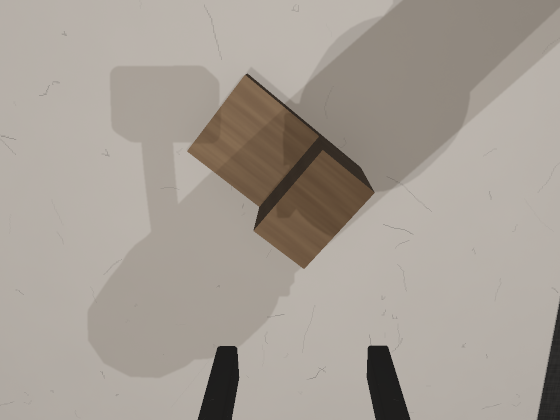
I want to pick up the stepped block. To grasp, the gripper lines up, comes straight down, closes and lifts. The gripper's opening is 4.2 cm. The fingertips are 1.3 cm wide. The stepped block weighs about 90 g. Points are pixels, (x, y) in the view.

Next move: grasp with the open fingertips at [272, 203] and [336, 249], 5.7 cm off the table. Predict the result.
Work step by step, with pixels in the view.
Way in: clear.
Between the pads: nothing. They close 0.3 cm short of it.
Answer: The fingers miss it, and close on air.
